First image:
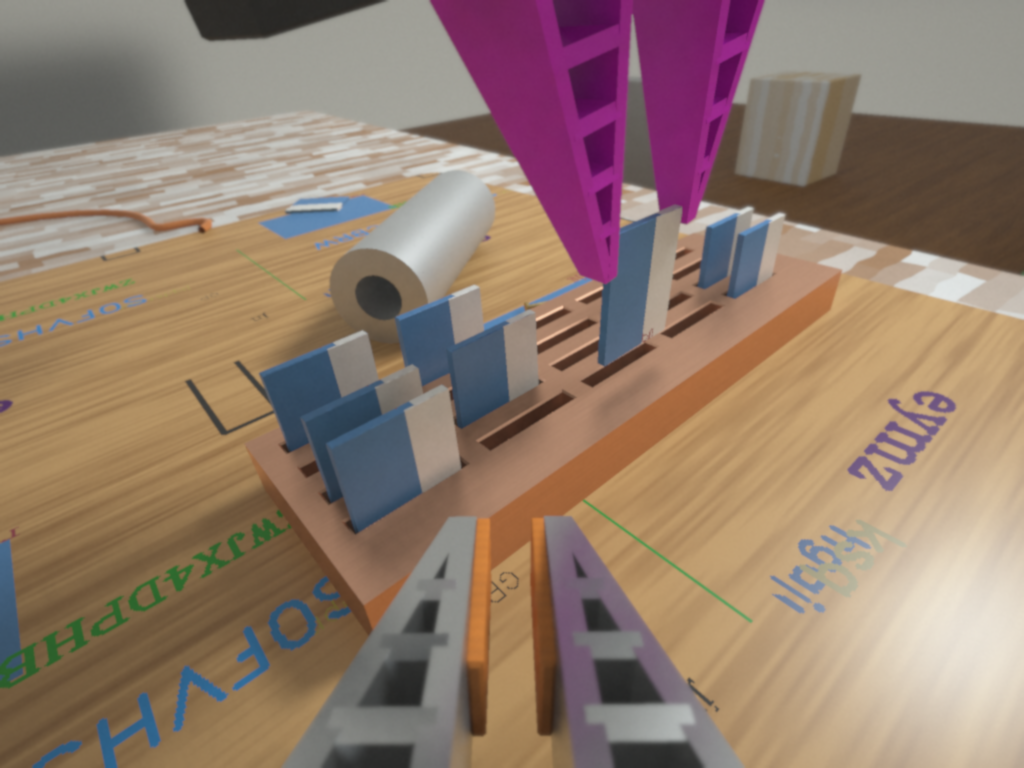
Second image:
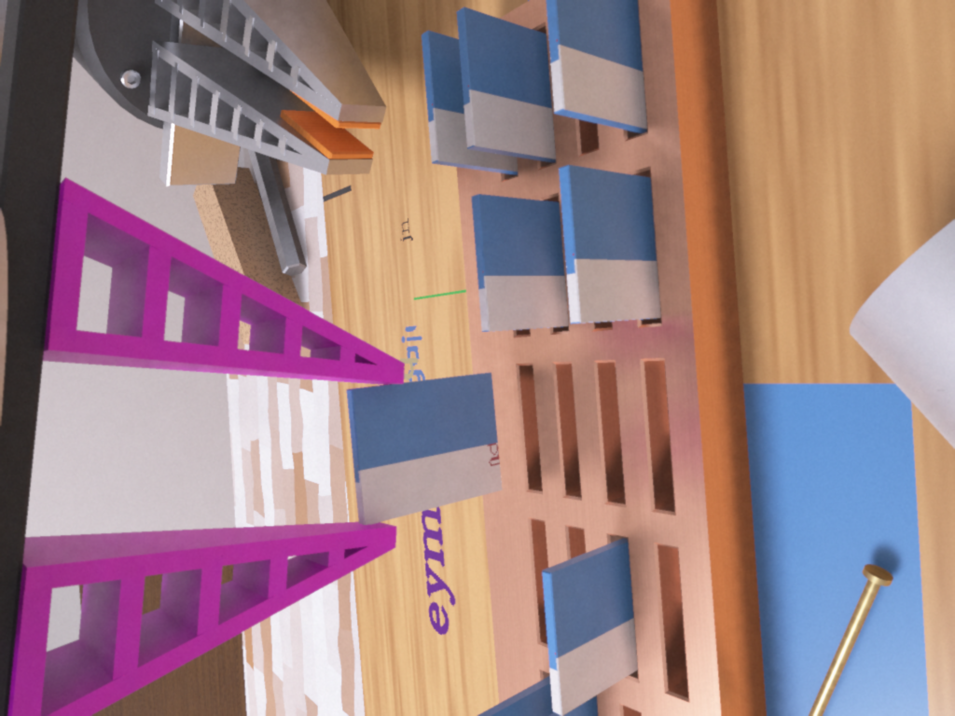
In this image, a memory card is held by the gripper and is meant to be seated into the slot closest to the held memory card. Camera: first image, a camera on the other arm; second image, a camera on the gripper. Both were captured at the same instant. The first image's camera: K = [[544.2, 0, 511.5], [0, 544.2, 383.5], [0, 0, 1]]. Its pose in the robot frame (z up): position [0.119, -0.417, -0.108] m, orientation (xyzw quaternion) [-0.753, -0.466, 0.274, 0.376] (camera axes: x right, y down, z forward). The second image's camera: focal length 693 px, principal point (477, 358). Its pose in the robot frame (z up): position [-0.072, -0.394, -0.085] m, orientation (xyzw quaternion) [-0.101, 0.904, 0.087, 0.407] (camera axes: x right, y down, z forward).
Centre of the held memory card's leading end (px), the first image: (632, 346)
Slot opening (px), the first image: (620, 362)
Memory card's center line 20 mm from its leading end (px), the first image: (640, 271)
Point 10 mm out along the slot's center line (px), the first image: (622, 328)
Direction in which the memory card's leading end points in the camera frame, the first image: [0.04, 0.81, 0.59]
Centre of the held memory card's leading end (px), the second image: (494, 430)
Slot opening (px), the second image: (529, 428)
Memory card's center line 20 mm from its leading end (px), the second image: (412, 446)
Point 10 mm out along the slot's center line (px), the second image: (493, 435)
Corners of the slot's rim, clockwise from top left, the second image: (517, 365), (531, 365), (541, 492), (527, 489)
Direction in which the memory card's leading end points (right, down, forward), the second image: [0.78, -0.08, 0.62]
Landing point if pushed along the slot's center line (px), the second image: (516, 426)
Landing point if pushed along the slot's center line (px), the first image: (630, 367)
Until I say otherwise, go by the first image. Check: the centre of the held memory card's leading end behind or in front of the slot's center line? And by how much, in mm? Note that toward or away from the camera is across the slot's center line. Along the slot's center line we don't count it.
In front, 2.4 mm
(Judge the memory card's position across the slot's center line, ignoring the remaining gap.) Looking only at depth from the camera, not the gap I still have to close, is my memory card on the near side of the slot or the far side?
It's on the near side.
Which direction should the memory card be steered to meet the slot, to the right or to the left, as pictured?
It should be steered to the left.
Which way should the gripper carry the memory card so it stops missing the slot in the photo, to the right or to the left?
It should carry it to the left.
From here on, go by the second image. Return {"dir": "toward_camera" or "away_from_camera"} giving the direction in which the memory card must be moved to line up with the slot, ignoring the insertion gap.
{"dir": "toward_camera"}
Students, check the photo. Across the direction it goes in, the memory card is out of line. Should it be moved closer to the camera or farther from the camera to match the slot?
Closer
